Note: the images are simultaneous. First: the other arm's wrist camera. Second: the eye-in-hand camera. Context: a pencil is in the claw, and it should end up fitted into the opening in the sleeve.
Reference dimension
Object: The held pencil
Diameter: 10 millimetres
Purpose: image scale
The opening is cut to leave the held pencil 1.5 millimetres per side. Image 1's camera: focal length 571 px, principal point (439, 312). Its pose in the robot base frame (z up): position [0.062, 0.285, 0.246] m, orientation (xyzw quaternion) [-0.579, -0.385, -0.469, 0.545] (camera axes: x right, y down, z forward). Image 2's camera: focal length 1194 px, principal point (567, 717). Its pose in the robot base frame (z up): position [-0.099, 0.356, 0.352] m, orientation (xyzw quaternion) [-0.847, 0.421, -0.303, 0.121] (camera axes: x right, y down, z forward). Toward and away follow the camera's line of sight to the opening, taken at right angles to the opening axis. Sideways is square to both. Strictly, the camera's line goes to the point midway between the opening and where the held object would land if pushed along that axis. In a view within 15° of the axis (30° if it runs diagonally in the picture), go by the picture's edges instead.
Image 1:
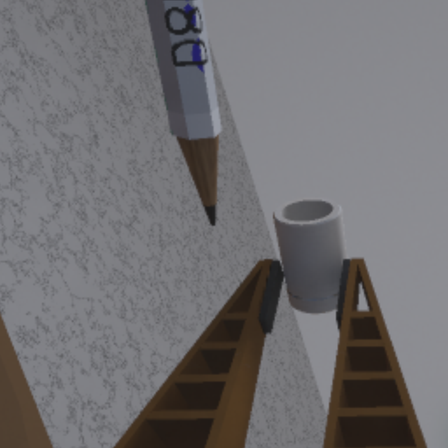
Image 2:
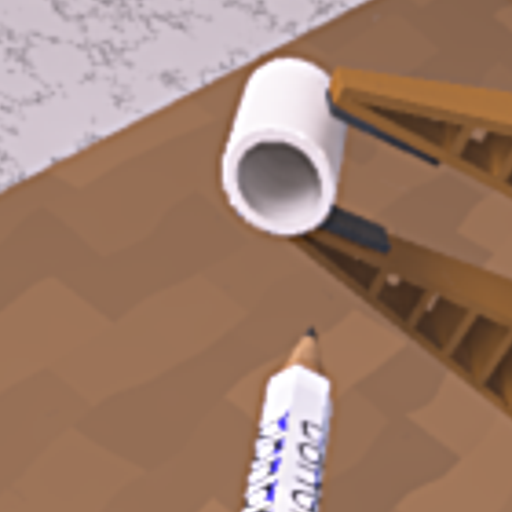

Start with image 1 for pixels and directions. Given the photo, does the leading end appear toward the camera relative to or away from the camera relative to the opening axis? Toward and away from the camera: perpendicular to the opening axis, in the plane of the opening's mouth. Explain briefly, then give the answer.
Image 1: leading end at (213, 225), opening at (307, 210)
Image 2: leading end at (311, 330), opening at (279, 183)
Let g be the gap along the axis, d the offset away from image 1's camera, and s the offset to the right in image 1
s ≈ -22.1 mm
In image 1 it looks -1.0 mm out along the axis: 0.92 g + 0.4 d + 0.03 s = -1.0
In image 2 it looks 10.6 mm across the axis (right is positive): -0.99 d - 0.13 s = 10.6
Solving: g = 3.0 mm, d = -7.8 mm
So: toward
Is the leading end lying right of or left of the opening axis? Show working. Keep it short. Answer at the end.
Leading end at (213, 225), opening at (307, 210)
Gap along the axis ≈ 3.1 mm
Pushed straight in, it lands at (216, 237)
Its miss has a component of 94.4 px left
Scale that way ≈ 4.27 px/mm
Offset = 94.4 / 4.27 = 22.1 mm
So: left
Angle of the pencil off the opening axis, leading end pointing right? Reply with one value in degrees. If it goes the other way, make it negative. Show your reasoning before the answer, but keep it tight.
Leading end at (213, 225)
30 mm back along its center line: (189, 87)
If it were straight, that would be at (178, 88)
The difference has a component of 11.1 px right
At about 5.33 px/mm, that's 11.1 / 5.33 = 2.1 mm
Its rear end leans asin(2.1 / 30) = 4° that way, so its leading end points left
So: -4
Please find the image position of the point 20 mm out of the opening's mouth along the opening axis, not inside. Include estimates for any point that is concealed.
(295, 131)
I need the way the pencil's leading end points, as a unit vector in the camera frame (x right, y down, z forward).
[-0.06, 0.83, 0.55]
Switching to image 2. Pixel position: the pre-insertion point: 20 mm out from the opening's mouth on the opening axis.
(263, 246)
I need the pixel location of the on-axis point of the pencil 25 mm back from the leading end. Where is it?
(299, 407)
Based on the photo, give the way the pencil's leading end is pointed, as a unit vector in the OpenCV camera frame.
[-0.07, -0.71, 0.71]
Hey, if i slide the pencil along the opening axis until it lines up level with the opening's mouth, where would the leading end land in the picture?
(313, 320)
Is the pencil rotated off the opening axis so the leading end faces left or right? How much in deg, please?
0 degrees
